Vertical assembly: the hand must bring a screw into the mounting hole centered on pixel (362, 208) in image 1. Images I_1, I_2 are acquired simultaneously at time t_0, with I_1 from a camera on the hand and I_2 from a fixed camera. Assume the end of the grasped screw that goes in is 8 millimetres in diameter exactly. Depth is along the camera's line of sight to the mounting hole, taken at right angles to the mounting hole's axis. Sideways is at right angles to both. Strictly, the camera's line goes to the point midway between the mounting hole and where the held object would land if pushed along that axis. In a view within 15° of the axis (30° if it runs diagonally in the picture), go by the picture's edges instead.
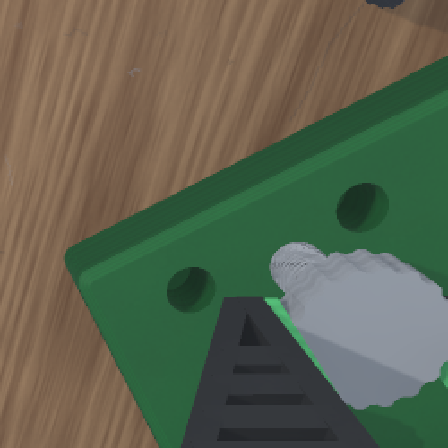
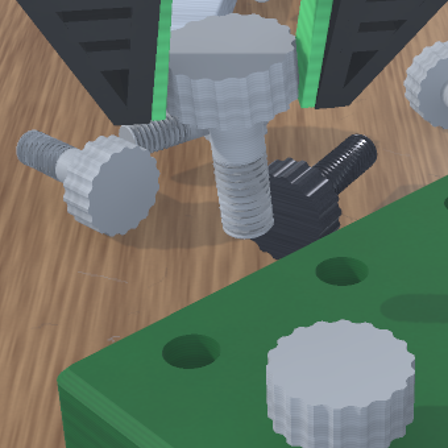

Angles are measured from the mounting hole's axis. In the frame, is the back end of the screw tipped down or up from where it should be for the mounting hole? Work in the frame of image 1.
down
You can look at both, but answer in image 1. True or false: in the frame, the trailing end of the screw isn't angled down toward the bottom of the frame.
False
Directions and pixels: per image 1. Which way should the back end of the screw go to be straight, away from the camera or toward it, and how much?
Away from the camera, 2.7 degrees.
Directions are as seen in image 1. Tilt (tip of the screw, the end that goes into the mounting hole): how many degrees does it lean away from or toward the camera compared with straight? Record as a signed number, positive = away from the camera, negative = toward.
2.7°
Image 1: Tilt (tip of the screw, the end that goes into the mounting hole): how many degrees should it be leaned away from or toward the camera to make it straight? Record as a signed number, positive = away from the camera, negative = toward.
-2.7°
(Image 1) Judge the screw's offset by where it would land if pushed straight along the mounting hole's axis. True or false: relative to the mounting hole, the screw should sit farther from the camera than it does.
True
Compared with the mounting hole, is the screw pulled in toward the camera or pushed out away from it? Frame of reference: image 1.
Pulled in
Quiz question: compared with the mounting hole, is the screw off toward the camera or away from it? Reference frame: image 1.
Toward it
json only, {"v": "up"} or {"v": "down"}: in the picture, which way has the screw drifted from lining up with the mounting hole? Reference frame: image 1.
{"v": "down"}
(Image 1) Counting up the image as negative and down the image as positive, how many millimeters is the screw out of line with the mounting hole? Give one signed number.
+12.6 mm
